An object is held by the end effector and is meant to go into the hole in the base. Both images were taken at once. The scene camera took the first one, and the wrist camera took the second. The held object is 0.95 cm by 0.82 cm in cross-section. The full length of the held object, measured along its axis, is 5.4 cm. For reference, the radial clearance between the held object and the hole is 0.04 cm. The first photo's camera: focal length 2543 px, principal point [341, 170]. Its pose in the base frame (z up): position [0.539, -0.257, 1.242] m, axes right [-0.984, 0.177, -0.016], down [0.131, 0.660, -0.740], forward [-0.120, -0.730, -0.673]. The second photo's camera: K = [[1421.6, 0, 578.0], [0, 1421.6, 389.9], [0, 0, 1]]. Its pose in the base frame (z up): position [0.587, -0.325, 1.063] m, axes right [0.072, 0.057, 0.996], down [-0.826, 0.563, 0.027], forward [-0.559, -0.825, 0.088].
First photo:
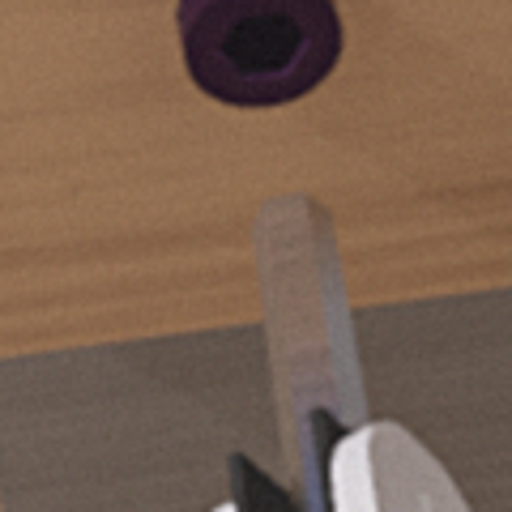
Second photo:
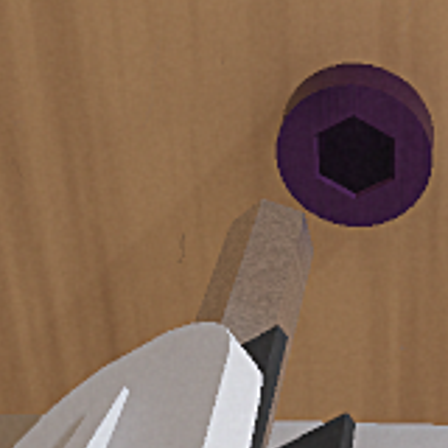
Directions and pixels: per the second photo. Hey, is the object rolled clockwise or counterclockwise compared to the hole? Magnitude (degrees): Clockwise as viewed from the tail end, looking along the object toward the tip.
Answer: counterclockwise, 11°
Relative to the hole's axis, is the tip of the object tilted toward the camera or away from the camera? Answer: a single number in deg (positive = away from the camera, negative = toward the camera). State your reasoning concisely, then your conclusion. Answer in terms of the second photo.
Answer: Tip at [273, 235]
20 mm back along its center line: [247, 320]
If it were straight, that would be at [249, 330]
The difference has a component of 8.5 px toward the camera
At about 8.47 px/mm, that's 8.5 / 8.47 = 1.0 mm
Its tail end leans asin(1.0 / 20) = 3° that way, so its tip points away from the camera
Final answer: 3
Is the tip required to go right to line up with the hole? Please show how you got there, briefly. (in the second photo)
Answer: Tip at [273, 235], hole at [354, 158]
Gap along the axis ≈ 22.1 mm
Pushed straight in, it lands at [294, 150]
Its miss has a component of 59.9 px left
Scale that way ≈ 8.22 px/mm
Offset = 59.9 / 8.22 = 7.3 mm
Final answer: yes
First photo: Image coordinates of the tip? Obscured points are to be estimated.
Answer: [290, 217]
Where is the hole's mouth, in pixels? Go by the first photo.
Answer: [264, 46]
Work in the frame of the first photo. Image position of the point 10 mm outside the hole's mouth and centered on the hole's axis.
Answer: [277, 100]
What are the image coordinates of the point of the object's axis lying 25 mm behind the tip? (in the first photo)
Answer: [316, 376]
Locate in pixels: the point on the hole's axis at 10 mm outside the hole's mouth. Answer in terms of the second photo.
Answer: [348, 194]
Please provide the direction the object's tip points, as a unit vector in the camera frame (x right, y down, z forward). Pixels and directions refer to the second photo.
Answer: [-0.06, -0.52, 0.85]
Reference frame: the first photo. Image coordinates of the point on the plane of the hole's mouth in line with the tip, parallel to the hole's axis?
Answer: [261, 94]
